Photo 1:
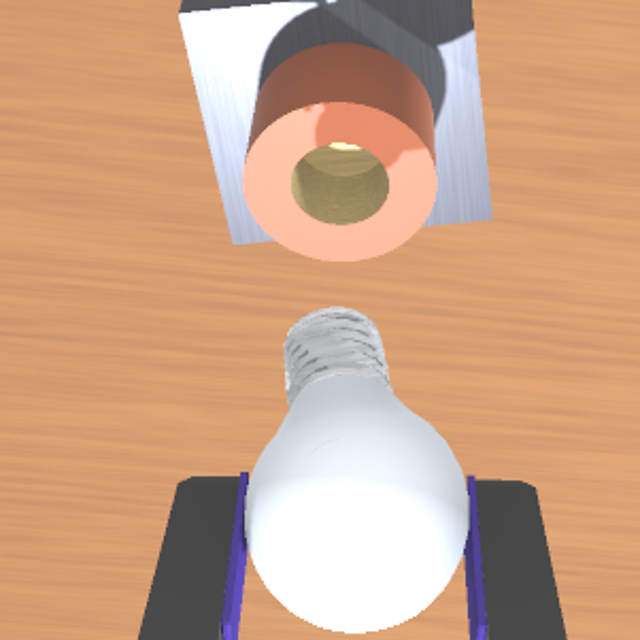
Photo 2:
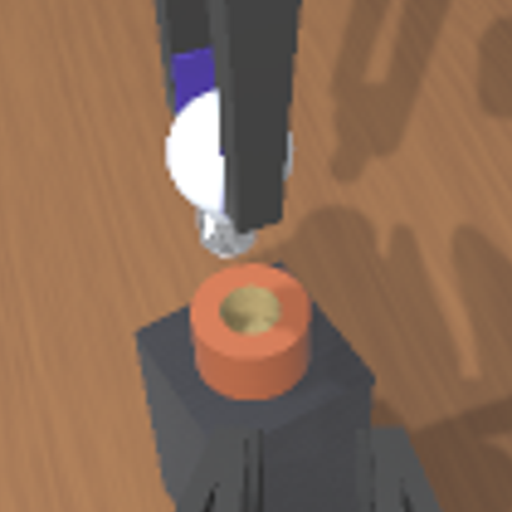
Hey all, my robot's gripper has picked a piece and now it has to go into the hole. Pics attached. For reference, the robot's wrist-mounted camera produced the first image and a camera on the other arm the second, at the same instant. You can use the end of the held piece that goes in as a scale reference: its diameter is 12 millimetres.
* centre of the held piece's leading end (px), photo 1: (332, 343)
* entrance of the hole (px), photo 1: (340, 185)
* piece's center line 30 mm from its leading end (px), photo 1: (361, 542)
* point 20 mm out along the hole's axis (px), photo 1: (334, 278)
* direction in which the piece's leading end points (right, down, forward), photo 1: [-0.15, -0.53, 0.84]
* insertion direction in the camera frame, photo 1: [-0.01, -0.54, 0.84]
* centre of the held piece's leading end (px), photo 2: (227, 233)
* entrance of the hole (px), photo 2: (250, 310)
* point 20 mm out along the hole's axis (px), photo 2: (247, 250)
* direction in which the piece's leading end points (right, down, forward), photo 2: [-0.08, 0.49, 0.87]
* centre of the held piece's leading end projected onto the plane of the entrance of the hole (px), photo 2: (233, 316)
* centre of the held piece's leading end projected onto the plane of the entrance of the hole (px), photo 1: (339, 209)

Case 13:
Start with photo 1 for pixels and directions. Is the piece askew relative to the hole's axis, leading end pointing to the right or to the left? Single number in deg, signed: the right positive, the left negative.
-8

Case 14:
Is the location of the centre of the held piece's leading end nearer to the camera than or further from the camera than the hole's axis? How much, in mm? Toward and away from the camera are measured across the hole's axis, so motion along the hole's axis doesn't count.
further, 4.0 mm

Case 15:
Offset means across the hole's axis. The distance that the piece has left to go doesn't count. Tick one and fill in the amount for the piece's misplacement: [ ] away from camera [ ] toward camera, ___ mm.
Away from camera, 4.0 mm

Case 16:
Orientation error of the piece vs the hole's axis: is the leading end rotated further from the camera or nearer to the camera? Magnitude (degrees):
further, 1 degree
